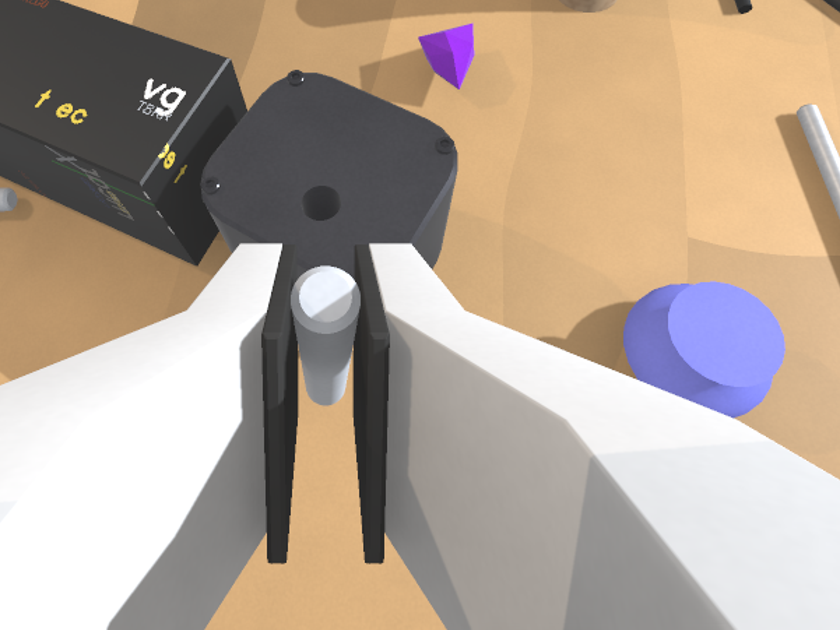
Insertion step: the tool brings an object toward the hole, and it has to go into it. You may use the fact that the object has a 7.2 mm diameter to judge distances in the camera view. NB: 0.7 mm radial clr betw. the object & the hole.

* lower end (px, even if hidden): [325, 385]
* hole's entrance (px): [321, 202]
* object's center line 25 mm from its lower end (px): [325, 356]
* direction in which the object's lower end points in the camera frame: [0.00, 0.43, 0.91]
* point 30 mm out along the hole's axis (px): [305, 119]
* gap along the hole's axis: 0.003 m
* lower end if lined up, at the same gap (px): [320, 197]
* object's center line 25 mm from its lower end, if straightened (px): [311, 349]
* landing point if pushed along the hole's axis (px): [326, 388]
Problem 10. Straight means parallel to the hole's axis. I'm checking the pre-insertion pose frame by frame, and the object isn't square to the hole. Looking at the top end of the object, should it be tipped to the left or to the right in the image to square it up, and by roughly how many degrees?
To the left, about 4°
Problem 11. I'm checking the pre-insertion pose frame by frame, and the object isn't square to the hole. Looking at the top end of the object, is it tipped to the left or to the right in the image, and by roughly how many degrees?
To the right, about 4°
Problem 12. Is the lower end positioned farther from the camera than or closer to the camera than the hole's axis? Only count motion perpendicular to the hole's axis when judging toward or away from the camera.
closer
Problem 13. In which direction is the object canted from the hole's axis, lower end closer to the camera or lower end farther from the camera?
farther
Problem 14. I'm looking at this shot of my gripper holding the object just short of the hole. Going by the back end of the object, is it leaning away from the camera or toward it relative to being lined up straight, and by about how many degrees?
Toward the camera, 4°
